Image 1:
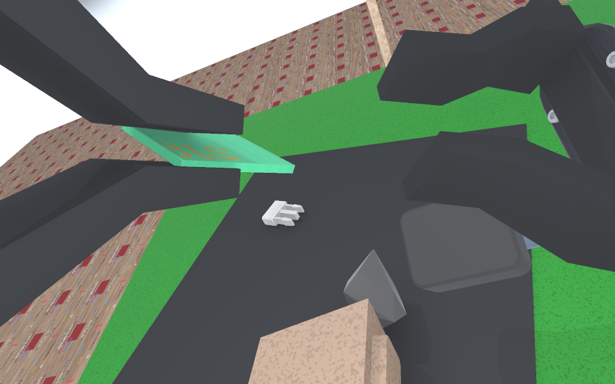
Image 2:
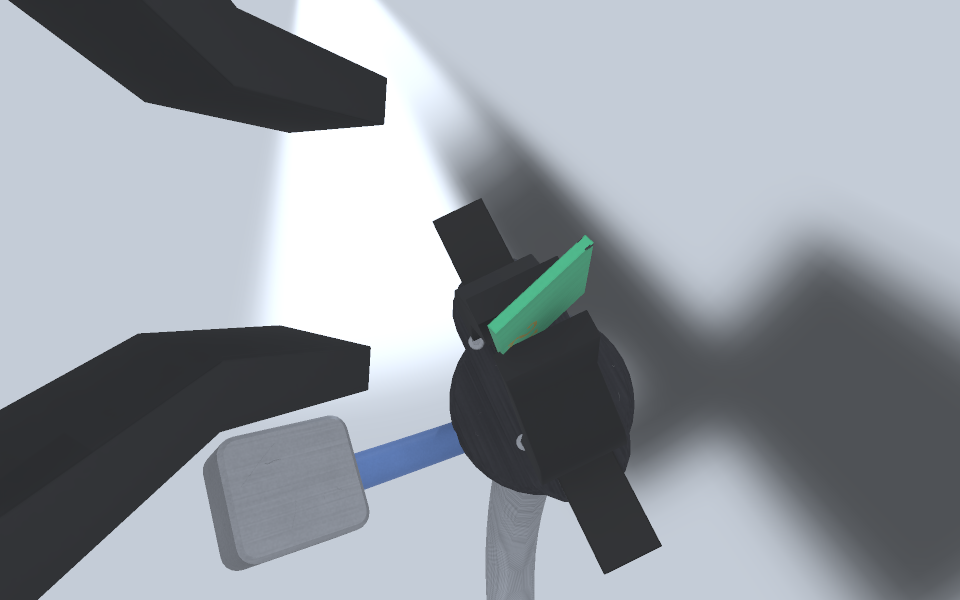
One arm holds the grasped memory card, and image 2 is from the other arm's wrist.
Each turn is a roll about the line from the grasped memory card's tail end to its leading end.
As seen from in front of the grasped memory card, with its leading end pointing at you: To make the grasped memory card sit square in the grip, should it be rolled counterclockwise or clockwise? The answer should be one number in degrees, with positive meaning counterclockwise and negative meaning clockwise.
-18

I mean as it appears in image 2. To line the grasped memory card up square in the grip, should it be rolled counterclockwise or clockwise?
clockwise

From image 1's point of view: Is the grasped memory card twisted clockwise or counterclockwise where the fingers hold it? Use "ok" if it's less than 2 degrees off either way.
clockwise
